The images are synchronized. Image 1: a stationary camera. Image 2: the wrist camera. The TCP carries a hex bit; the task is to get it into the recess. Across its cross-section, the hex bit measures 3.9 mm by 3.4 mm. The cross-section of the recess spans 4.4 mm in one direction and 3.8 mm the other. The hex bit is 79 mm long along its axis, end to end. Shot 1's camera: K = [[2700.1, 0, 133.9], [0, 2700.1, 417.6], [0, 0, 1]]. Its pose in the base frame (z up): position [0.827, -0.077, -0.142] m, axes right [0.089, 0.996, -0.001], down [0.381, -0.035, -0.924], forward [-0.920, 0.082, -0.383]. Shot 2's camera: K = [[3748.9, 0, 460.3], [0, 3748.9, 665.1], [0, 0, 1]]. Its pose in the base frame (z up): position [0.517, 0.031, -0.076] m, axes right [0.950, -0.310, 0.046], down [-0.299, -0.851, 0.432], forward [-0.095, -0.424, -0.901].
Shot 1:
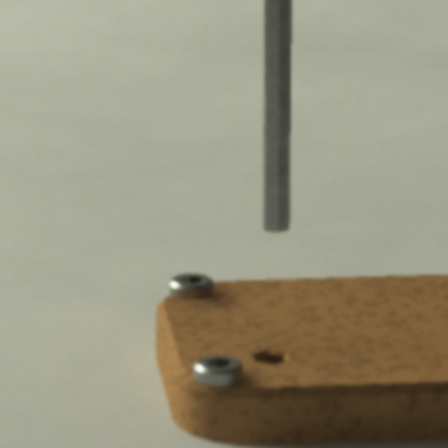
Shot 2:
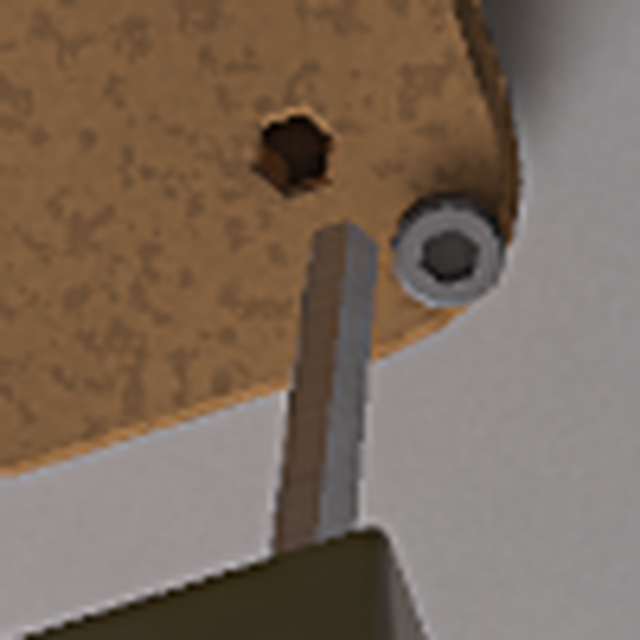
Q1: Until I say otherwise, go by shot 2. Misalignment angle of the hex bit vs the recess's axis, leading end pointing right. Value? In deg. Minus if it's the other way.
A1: 3
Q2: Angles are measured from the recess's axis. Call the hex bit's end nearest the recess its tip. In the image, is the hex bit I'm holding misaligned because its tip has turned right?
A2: Yes
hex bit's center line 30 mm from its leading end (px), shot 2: (316,502)
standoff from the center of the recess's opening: 18.5 mm
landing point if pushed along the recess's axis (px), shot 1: (273,363)
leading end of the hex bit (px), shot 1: (275,229)
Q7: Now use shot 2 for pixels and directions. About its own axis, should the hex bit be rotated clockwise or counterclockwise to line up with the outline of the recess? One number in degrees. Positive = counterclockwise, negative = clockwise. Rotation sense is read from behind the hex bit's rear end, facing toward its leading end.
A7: 0
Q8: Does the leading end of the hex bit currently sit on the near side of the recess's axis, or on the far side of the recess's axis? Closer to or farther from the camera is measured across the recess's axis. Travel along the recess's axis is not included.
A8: near side
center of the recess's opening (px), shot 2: (295,152)
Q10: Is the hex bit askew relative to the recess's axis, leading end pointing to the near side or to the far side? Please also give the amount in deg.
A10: near side, 1 degree
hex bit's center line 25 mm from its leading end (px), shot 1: (277,36)
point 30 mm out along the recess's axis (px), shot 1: (275,138)
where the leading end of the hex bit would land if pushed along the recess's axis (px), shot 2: (336,139)
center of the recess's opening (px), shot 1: (270,357)
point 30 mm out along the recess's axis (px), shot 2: (299,349)
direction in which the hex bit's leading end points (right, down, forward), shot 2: [0.01, -0.45, 0.89]
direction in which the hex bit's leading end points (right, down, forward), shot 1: [0.01, 0.94, 0.33]
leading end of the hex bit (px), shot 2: (342,253)
